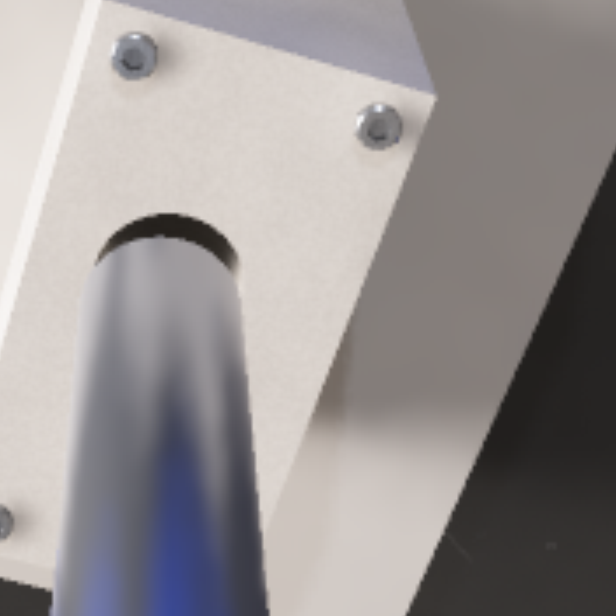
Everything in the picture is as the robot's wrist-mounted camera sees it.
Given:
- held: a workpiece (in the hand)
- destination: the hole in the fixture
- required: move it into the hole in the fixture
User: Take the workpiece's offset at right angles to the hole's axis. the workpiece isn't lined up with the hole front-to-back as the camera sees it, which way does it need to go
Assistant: back, away from the camera
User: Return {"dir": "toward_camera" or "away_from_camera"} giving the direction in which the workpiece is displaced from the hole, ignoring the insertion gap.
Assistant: {"dir": "toward_camera"}
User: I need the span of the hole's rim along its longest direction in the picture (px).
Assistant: 151 px
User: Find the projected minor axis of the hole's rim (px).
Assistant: 135 px
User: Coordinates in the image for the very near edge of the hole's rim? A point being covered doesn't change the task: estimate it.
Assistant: x=170, y=213
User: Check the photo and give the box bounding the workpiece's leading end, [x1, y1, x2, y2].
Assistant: [97, 245, 222, 357]
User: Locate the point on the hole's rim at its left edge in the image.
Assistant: x=92, y=280
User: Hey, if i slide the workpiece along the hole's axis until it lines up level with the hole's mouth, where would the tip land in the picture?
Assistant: x=162, y=211
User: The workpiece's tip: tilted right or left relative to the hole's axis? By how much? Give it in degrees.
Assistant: Left, 1 degree
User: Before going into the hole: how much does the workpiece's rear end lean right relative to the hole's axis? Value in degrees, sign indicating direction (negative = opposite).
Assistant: +1
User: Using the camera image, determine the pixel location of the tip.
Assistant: x=160, y=302
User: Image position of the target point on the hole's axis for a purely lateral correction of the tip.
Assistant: x=166, y=379
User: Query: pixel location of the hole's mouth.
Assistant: x=168, y=282
